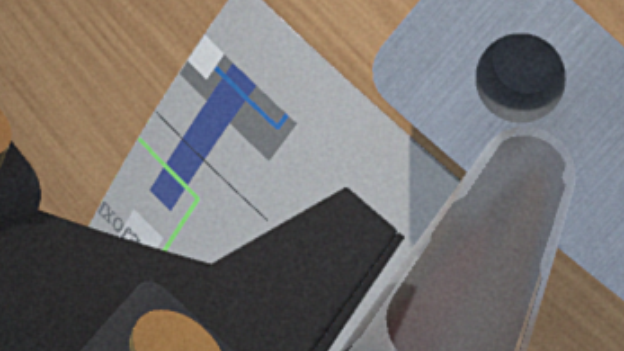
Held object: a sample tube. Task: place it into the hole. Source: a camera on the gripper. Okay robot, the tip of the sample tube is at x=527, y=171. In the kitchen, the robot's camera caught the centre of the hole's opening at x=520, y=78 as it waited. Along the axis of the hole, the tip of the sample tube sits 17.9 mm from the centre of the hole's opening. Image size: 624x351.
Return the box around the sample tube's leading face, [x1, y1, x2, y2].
[485, 130, 571, 211]

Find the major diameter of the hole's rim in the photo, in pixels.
91 px

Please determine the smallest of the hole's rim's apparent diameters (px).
89 px

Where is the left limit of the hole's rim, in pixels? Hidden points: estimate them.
x=475, y=78

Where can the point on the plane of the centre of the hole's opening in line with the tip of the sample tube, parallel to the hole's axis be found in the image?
x=530, y=148

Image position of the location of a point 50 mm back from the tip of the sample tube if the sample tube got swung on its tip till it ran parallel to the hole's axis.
x=512, y=295

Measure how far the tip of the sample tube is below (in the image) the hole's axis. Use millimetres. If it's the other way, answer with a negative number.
14.4

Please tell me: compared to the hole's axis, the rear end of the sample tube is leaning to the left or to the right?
left

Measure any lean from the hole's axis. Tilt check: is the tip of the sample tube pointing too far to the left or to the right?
right

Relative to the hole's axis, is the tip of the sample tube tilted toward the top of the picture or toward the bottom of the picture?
up

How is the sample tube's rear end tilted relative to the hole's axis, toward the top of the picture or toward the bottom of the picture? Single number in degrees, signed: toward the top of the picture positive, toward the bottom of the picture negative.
-5
